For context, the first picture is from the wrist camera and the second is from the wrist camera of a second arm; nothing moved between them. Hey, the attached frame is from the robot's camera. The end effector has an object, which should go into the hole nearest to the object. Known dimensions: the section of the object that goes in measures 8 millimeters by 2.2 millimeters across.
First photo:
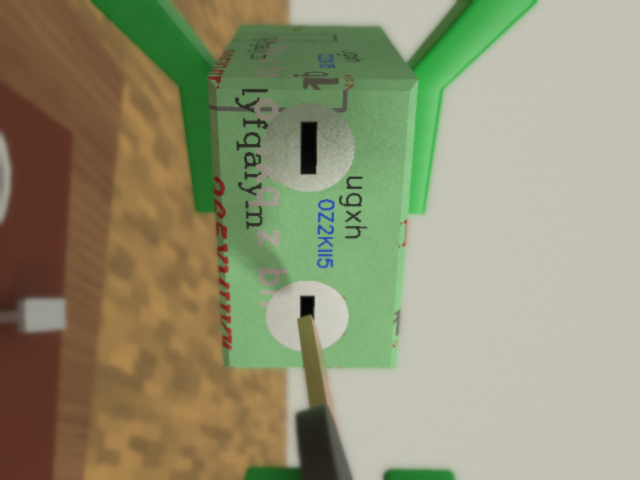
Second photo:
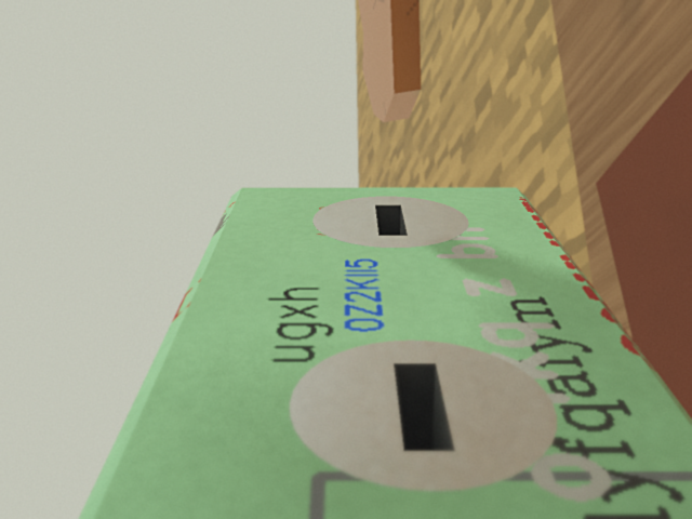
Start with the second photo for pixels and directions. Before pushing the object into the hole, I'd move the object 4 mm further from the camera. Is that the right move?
Not yet. Tilt the object's tail end 3.6° to the right and 6.4° further from the camera, pivoting on its leading end. Roll it 16.4° clockwise, as seen from its tail end. Then make that move, and guide it straight in.
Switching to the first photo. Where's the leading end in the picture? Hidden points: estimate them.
x=309, y=330
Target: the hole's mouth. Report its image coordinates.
x=307, y=316
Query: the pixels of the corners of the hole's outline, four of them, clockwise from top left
x=300, y=295, x=314, y=295, x=314, y=337, x=299, y=337
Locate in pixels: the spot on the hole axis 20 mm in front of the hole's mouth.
x=307, y=390
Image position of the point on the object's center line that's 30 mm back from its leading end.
x=329, y=449
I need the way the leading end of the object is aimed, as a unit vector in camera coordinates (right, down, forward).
[-0.09, -0.32, 0.94]
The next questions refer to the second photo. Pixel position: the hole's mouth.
x=390, y=220
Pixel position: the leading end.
x=391, y=116
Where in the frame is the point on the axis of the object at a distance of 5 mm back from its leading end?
x=388, y=53
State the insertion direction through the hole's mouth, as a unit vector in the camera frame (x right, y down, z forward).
[0.00, 0.93, 0.38]
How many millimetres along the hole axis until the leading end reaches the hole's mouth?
10 mm
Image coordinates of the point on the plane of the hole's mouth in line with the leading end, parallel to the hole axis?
x=388, y=234
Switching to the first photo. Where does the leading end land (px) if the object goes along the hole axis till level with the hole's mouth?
x=309, y=297
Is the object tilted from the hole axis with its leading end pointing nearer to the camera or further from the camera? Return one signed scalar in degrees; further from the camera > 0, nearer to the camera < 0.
6.1
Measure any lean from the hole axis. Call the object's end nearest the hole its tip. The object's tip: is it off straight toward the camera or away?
Away, by 6.1°.
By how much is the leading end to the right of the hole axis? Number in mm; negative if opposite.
0
